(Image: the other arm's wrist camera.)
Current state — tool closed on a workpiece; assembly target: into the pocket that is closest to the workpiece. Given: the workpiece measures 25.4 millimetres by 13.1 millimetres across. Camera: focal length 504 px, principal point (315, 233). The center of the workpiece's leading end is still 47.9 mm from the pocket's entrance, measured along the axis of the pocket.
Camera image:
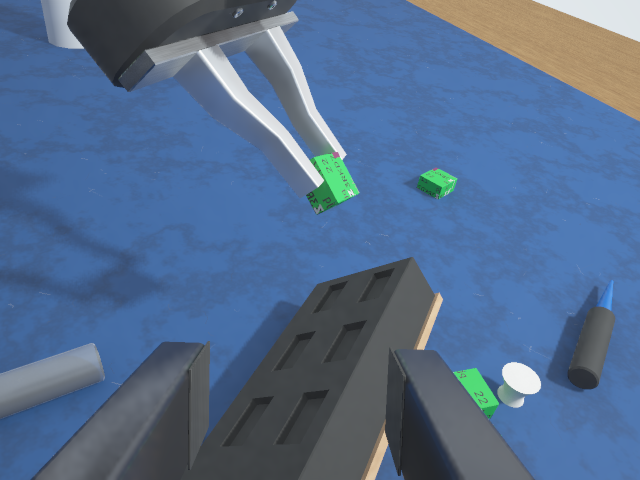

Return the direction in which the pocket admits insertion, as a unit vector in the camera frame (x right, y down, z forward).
[0.51, 0.82, 0.26]

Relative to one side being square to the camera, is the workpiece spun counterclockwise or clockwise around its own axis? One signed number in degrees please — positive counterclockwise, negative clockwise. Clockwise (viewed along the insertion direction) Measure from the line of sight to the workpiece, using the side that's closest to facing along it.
-27

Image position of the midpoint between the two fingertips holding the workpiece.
(324, 175)

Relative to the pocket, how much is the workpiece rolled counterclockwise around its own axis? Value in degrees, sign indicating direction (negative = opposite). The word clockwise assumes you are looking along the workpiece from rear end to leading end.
7

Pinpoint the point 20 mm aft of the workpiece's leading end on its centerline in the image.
(319, 167)

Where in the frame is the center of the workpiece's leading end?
(338, 203)

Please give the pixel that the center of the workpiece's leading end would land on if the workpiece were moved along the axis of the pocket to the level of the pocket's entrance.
(385, 282)

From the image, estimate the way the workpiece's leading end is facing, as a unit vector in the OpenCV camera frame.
[0.47, 0.88, 0.00]

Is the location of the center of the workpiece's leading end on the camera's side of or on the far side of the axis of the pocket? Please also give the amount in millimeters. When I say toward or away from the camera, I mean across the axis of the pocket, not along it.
camera's side, 3.8 mm

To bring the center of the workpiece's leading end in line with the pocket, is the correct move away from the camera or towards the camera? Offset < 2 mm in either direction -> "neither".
away

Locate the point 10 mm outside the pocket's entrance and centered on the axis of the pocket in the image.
(366, 269)

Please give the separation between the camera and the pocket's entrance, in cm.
26.3 cm

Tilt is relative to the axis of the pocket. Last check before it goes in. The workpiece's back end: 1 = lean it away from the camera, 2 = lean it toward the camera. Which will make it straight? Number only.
2

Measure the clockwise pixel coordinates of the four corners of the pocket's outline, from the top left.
(373, 273), (395, 267), (379, 297), (356, 303)

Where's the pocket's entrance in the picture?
(376, 284)
